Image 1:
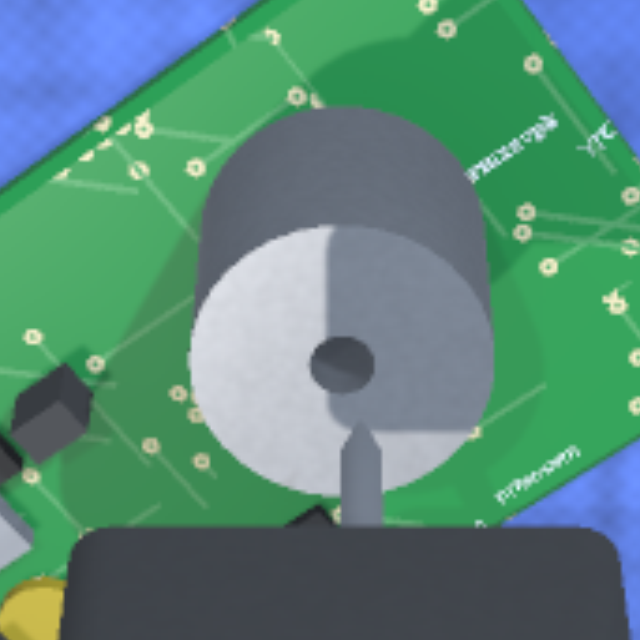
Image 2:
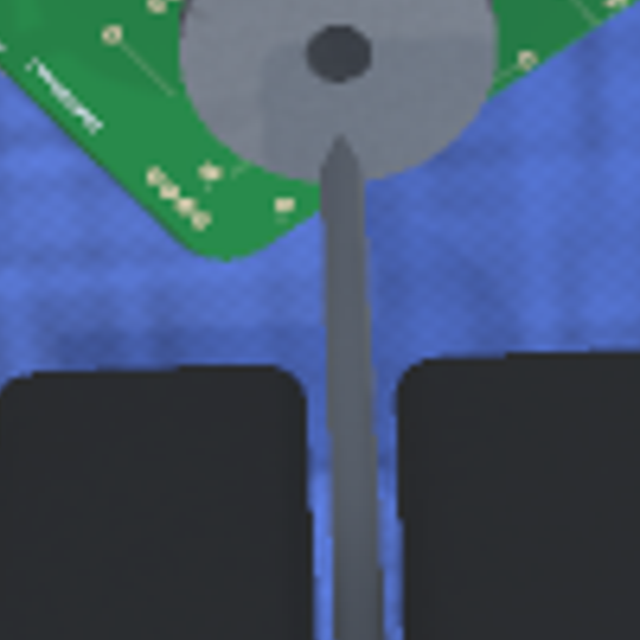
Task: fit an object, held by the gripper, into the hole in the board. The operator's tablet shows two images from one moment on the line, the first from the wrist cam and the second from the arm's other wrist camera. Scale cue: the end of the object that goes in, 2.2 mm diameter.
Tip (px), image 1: [360, 423]
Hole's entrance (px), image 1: [342, 365]
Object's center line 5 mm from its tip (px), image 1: [361, 471]
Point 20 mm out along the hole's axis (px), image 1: [342, 561]
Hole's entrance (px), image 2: [338, 54]
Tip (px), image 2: [340, 135]
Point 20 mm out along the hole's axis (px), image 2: [347, 281]
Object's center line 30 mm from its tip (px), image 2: [355, 519]
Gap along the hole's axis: 6 mm
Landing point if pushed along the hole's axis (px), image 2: [337, 69]
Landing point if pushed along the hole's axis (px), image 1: [360, 366]
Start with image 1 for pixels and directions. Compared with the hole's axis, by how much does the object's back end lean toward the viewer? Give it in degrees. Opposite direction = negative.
0
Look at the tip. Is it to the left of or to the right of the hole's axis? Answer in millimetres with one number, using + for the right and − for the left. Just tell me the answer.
+1
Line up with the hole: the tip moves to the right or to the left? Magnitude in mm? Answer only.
Left, 1 mm
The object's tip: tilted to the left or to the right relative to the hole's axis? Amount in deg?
0 deg
